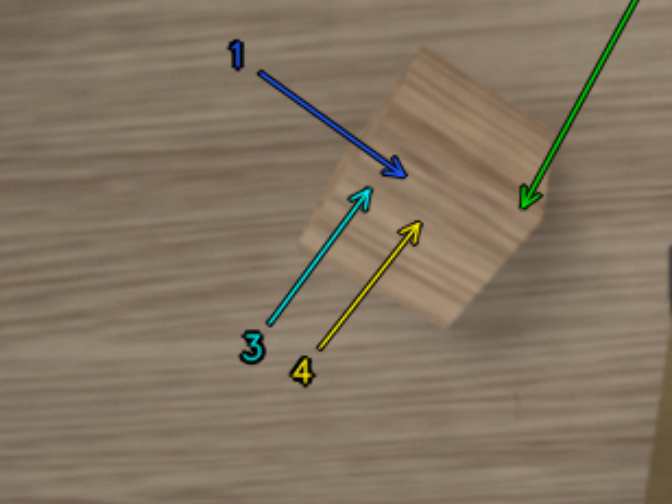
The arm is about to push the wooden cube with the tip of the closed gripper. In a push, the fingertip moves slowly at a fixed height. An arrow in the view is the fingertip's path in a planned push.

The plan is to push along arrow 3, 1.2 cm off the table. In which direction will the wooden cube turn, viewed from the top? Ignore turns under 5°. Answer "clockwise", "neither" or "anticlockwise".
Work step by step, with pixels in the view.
The push goes from (269, 323) to (368, 190).
In the view, it goes mostly up.
The center of mass is at (433, 184). Projected to the push's height, it's at (438, 171).
The push's line passes left of the center of mass.
Pushing up, left of the center of mass, turns it clockwise.
Answer: clockwise
